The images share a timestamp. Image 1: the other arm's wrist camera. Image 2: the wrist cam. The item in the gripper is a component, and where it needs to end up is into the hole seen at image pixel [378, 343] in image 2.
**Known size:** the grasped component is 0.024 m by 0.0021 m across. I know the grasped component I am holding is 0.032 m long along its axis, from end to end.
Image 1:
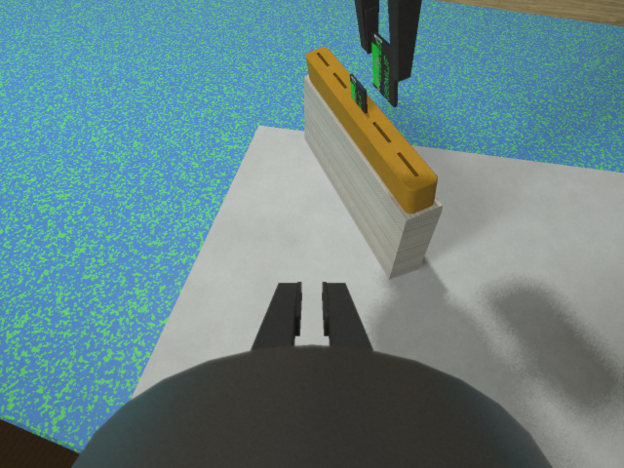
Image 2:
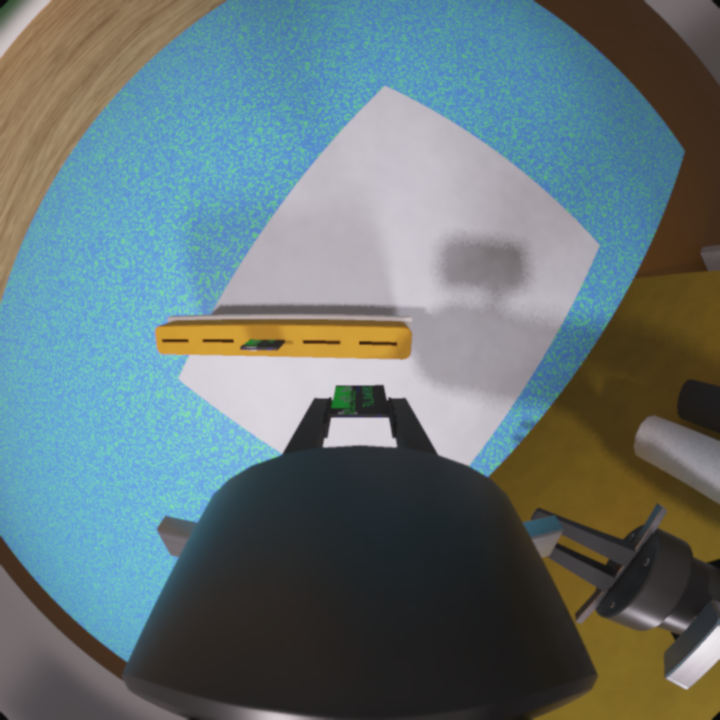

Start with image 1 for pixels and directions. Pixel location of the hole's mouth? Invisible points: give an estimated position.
(407,164)
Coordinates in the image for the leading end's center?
(384,95)
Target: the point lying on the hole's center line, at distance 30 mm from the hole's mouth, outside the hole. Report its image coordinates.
(410,127)
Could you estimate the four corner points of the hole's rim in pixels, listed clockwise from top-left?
(396,153), (400,152), (419,175), (415,177)
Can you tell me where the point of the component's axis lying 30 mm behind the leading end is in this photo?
(384,45)
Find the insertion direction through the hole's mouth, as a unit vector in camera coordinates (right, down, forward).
[0.15, 0.57, 0.81]
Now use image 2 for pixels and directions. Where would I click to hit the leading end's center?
(359,386)
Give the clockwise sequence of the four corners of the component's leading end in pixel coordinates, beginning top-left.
(335,384), (384,384), (383,388), (335,388)
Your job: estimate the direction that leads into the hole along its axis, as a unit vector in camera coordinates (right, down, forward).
[0.00, -0.29, 0.96]
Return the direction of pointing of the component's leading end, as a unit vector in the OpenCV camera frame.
[0.00, -0.29, 0.96]
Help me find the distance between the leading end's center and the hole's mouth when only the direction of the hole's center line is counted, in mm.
48.9 mm
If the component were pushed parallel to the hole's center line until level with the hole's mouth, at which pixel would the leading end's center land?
(359,358)
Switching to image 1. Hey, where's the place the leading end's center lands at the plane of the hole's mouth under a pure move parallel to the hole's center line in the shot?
(384,159)
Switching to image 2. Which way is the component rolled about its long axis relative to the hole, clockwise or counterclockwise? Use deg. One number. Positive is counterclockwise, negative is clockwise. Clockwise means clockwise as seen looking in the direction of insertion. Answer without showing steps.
1.4
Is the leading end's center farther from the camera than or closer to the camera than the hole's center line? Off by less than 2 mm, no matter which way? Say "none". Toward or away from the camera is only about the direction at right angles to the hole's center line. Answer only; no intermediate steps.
Farther
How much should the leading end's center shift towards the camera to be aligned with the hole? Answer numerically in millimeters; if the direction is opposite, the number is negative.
8.7
